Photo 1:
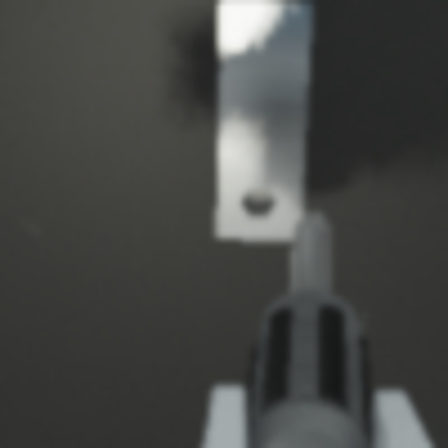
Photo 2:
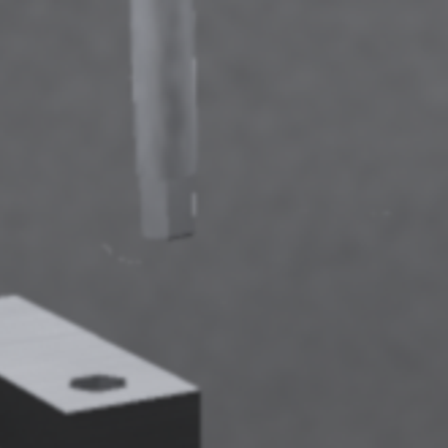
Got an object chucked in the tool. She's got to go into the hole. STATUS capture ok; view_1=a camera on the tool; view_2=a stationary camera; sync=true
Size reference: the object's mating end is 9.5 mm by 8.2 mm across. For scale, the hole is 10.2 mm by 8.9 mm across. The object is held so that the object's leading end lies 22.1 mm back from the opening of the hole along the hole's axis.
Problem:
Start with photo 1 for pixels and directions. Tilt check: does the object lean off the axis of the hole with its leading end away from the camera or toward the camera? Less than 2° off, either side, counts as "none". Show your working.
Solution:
If it were straight, the object would be seen about 21° from end-on
It's seen about 24° from end-on
Its tail end leans 24 - 21 = 3° away from the camera, so its leading end points toward the camera
=> toward

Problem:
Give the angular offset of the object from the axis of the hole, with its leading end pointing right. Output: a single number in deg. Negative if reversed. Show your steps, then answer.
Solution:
Leading end at (312, 226)
50 mm back along its center line: (310, 322)
If it were straight, that would be at (324, 309)
The difference has a component of 15.0 px left
At about 4.76 px/mm, that's 15.0 / 4.76 = 3.2 mm
Its tail end leans asin(3.2 / 50) = 4° that way, so its leading end points right
=> 4

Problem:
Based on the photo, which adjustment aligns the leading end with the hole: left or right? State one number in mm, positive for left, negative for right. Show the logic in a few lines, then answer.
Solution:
Leading end at (312, 226), hole at (258, 202)
Gap along the axis ≈ 22.1 mm
Pushed straight in, it lands at (308, 197)
Its miss has a component of 50.4 px right
Scale that way ≈ 3.63 px/mm
Offset = 50.4 / 3.63 = 13.9 mm
=> 13.9
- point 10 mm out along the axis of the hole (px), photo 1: (258, 214)
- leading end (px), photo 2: (169, 232)
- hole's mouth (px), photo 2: (97, 383)
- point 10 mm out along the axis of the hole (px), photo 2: (96, 321)
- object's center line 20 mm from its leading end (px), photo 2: (165, 108)
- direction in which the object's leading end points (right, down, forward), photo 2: [0.08, 0.92, 0.38]
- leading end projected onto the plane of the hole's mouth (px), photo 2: (170, 367)

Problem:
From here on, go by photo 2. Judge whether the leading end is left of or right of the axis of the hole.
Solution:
right

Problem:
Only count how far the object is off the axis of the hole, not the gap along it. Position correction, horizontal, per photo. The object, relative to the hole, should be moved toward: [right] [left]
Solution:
Left

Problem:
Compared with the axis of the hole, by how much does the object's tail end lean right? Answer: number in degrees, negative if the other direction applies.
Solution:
-1
